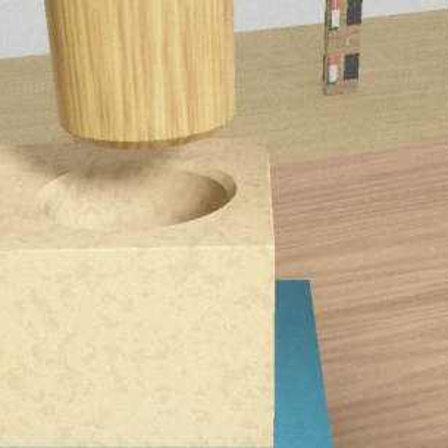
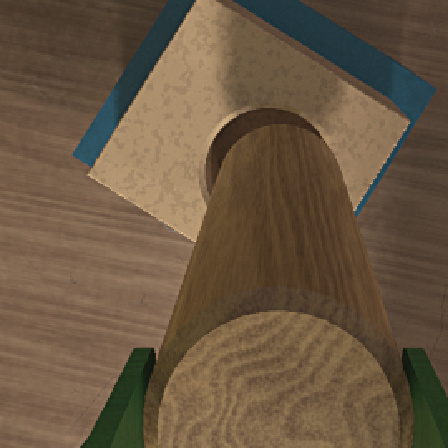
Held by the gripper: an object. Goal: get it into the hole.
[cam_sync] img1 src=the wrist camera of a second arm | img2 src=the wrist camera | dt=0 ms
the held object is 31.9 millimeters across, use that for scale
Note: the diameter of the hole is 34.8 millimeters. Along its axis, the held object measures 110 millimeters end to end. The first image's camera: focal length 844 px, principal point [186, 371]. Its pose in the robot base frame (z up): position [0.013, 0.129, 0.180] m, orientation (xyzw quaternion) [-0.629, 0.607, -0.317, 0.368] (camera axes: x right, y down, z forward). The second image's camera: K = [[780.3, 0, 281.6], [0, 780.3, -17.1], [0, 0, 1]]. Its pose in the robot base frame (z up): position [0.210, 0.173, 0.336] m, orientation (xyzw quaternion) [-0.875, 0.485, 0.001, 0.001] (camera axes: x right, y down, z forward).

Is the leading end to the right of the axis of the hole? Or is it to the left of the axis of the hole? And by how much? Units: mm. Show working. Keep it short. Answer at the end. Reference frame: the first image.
Leading end at [147, 125], hole at [136, 191]
Gap along the axis ≈ 11.7 mm
Pushed straight in, it lands at [152, 188]
Its miss has a component of 16.6 px to the right
Scale that way ≈ 5.3 px/mm
Offset = 16.6 / 5.3 = 3.1 mm
=> right, 3.1 mm
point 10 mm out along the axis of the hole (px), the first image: [131, 138]
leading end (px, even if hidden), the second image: [280, 185]
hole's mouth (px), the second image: [268, 172]
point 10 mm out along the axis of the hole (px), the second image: [267, 182]
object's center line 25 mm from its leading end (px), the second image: [280, 214]
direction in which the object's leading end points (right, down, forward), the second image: [0.00, 0.00, 1.00]
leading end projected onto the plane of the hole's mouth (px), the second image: [280, 173]
